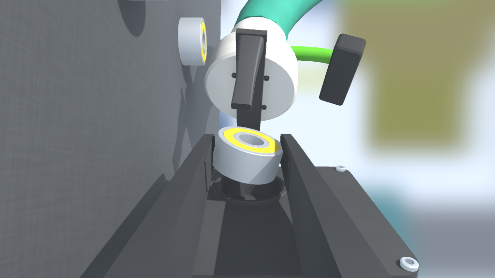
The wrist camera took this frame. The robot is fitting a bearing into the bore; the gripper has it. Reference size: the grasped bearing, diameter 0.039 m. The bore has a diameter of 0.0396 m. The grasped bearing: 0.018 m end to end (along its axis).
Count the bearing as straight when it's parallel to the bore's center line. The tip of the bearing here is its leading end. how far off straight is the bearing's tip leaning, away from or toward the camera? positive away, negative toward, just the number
+3°
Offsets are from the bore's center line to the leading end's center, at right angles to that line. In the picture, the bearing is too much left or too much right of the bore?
Too much left
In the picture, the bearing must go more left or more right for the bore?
More right
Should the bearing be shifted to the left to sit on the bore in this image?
No
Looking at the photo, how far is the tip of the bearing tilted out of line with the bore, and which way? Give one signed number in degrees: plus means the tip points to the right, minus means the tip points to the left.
-15°
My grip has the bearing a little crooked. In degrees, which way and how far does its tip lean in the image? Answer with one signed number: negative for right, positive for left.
15°
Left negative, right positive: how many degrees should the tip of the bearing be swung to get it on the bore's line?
15°
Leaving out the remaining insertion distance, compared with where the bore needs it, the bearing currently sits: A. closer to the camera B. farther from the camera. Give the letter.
A
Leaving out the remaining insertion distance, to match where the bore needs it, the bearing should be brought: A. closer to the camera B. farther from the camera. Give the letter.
B
